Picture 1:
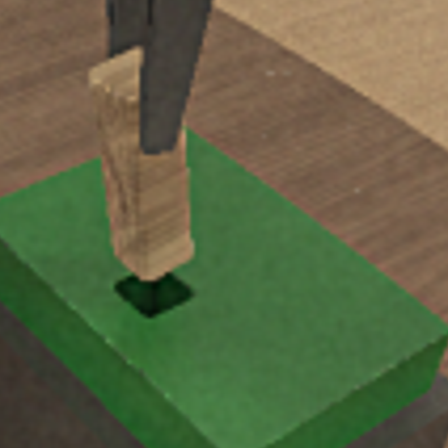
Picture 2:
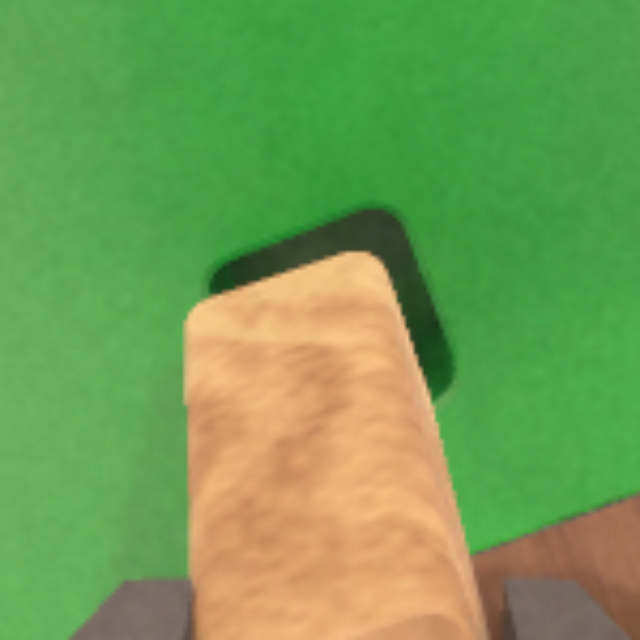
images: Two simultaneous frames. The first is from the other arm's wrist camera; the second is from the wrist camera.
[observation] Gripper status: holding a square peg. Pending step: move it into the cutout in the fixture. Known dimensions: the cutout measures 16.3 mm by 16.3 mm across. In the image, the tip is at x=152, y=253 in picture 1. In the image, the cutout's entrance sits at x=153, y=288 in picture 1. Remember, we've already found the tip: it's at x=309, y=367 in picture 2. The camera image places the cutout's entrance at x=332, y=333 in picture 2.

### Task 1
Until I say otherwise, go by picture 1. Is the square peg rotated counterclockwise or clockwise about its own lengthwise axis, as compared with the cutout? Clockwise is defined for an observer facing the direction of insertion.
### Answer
Clockwise

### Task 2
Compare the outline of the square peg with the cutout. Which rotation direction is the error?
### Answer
Clockwise

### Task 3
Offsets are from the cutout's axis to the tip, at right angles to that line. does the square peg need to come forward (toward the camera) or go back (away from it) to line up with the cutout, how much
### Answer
forward, 1.6 mm

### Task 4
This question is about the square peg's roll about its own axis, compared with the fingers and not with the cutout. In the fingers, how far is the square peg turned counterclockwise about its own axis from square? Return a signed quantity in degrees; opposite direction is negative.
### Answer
18

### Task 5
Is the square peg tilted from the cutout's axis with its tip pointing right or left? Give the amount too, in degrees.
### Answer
7° right

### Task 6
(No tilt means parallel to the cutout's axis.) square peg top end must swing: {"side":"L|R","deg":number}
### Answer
{"side":"R","deg":7}

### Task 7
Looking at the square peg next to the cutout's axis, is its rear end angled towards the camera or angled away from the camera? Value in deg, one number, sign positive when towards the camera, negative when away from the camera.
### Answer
6

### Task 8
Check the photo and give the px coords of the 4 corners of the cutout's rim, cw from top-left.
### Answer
x=109, y=283, x=158, y=260, x=197, y=293, x=148, y=318

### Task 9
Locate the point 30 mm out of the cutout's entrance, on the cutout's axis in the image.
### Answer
x=160, y=198

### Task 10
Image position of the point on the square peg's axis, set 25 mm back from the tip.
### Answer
x=145, y=182

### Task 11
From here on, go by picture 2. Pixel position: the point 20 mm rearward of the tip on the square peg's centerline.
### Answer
x=324, y=476

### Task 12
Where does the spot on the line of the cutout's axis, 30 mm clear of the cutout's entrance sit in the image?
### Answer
x=334, y=430

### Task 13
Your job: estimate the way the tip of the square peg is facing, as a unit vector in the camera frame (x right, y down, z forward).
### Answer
[-0.07, -0.45, 0.89]

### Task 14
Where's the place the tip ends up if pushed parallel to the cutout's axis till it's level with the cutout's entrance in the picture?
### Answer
x=310, y=336

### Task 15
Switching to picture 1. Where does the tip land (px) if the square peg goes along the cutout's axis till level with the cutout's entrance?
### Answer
x=150, y=284

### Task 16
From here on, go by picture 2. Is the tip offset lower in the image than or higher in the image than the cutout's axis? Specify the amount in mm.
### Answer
0.2 mm lower
